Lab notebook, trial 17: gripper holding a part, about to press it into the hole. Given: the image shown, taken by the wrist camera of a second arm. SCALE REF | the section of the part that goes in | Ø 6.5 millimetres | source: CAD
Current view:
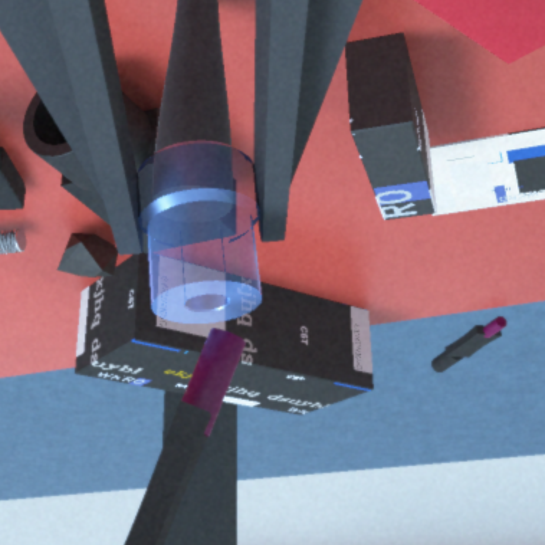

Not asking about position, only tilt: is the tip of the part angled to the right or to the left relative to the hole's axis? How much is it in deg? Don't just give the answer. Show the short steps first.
Tip at [228, 335]
30 mm back along its center line: [159, 507]
If it were straight, that would be at [246, 517]
The difference has a component of 86.6 px to the left
At about 6.34 px/mm, that's 86.6 / 6.34 = 13.7 mm
Its back end leans asin(13.7 / 30) = 27° that way, so its tip points to the right
=> Right, 27 deg

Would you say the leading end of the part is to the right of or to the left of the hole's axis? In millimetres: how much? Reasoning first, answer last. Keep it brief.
Tip at [228, 335], hole at [207, 303]
Gap along the axis ≈ 4.9 mm
Pushed straight in, it lands at [226, 308]
Its miss has a component of 18.5 px to the right
Scale that way ≈ 5.83 px/mm
Offset = 18.5 / 5.83 = 3.2 mm
=> Right, 3.2 mm

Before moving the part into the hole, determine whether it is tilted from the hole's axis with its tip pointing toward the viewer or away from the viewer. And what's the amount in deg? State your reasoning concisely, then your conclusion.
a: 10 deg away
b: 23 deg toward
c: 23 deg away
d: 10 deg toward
If it were straight, the part would be seen about 70° from end-on
It's seen about 80° from end-on
Its back end leans 80 - 70 = 10° away from the viewer, so its tip points toward the viewer
=> d

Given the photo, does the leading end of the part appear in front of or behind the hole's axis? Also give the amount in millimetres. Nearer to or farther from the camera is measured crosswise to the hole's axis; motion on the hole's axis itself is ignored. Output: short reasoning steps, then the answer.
Tip at [228, 335], hole at [207, 303]
Gap along the axis ≈ 4.9 mm
Pushed straight in, it lands at [226, 308]
Its miss has a component of 7.2 px away from the viewer
Scale that way ≈ 2.19 px/mm
Offset = 7.2 / 2.19 = 3.3 mm
=> Behind, 3.3 mm

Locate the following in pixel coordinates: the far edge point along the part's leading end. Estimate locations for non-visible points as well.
[230, 339]

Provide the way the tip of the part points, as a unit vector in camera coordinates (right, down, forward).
[0.37, -0.88, 0.31]

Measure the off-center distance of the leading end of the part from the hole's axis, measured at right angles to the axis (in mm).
4.5 mm
